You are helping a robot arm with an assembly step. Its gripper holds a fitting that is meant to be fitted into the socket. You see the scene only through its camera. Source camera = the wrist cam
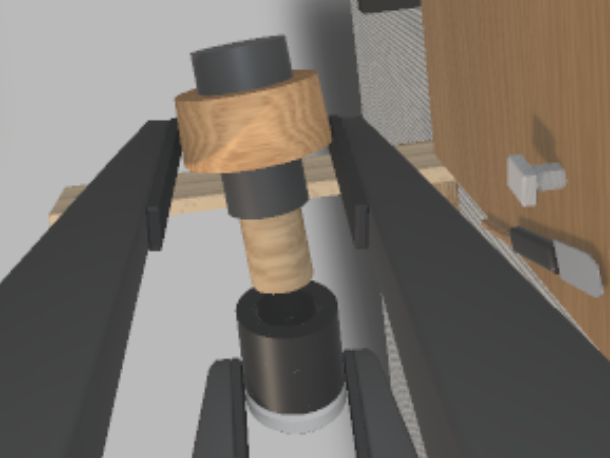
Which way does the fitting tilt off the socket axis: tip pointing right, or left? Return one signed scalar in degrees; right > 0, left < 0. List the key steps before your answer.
Tip at [282, 279]
50 mm back along its center line: [241, 65]
If it were straight, that would be at [259, 67]
The difference has a component of 18.0 px left
At about 4.43 px/mm, that's 18.0 / 4.43 = 4.1 mm
Its tail end leans asin(4.1 / 50) = 5° that way, so its tip points right
So: 5

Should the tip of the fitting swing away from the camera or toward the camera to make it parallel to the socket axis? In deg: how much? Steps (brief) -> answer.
If it were straight, the fitting would be seen about 59° from end-on
It's seen about 67° from end-on
Its tail end leans 67 - 59 = 8° away from the camera, so its tip points toward the camera
So: 8° away

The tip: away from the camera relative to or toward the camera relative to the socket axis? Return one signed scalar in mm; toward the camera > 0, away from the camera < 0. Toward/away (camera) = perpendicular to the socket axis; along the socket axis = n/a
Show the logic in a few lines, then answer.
Tip at [282, 279], socket at [286, 305]
Gap along the axis ≈ 9.9 mm
Pushed straight in, it lands at [287, 319]
Its miss has a component of 13.4 px toward the camera
Scale that way ≈ 2.58 px/mm
Offset = 13.4 / 2.58 = 5.2 mm
So: 5.2

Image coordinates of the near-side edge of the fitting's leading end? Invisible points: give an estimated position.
[284, 292]

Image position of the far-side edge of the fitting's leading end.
[281, 267]

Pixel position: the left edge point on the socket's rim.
[255, 308]

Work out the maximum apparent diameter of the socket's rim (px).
62

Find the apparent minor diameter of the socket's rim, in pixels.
37

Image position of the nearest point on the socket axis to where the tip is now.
[282, 267]
